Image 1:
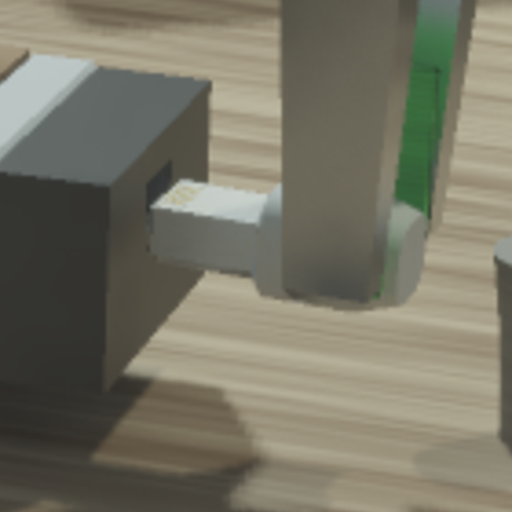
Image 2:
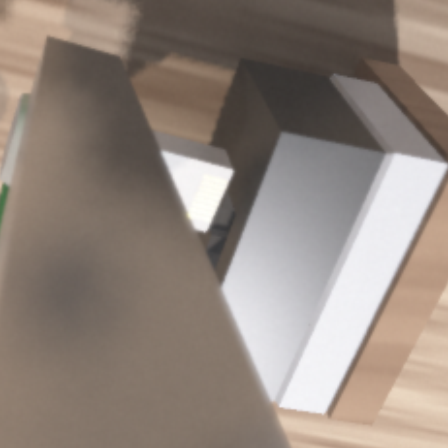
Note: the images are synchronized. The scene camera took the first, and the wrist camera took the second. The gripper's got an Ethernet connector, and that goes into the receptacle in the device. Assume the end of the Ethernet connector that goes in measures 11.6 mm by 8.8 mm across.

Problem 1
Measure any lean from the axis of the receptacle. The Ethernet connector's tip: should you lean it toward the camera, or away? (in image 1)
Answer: toward
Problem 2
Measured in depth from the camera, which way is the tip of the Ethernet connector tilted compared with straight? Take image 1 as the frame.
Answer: Away from the camera
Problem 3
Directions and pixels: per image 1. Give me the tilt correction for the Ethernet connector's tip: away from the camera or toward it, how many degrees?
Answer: Toward the camera, 3°
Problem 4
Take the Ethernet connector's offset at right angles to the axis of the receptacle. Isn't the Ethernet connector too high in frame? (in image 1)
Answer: No
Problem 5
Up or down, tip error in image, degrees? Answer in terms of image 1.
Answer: Up 2°
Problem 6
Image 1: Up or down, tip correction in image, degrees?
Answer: Down 2°
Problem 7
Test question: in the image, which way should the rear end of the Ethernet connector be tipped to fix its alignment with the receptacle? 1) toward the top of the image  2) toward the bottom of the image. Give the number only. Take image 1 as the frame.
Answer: 1
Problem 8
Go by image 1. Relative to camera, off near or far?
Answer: Near
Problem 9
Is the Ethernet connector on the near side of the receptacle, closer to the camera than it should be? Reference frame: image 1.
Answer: Yes
